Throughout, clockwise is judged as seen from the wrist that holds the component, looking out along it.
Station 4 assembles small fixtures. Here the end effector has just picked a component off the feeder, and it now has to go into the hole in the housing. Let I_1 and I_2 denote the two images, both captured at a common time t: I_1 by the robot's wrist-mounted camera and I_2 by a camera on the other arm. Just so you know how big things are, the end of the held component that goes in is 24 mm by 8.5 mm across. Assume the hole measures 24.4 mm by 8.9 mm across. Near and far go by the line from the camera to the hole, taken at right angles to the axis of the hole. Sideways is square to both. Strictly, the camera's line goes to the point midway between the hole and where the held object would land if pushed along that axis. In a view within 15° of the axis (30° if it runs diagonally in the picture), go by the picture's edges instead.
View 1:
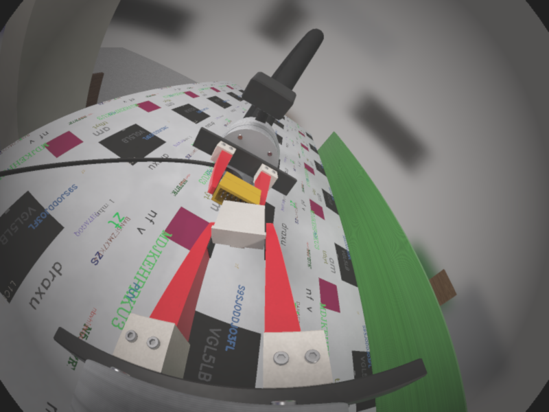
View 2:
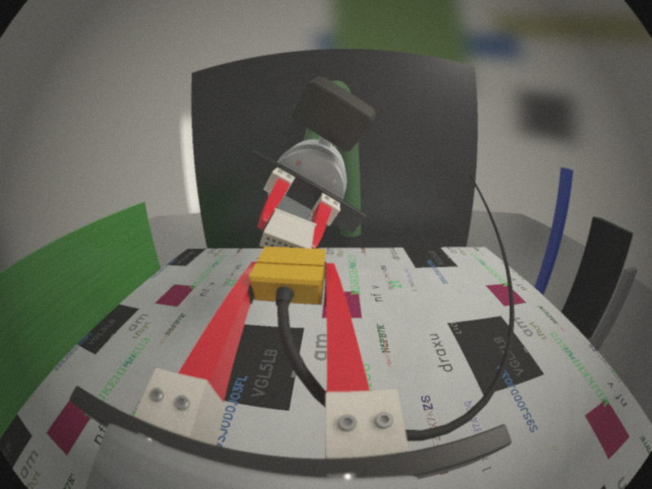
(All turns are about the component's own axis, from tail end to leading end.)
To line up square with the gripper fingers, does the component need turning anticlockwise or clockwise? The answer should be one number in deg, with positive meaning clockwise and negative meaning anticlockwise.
-8
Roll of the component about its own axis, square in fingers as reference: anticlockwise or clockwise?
clockwise
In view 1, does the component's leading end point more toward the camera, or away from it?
away
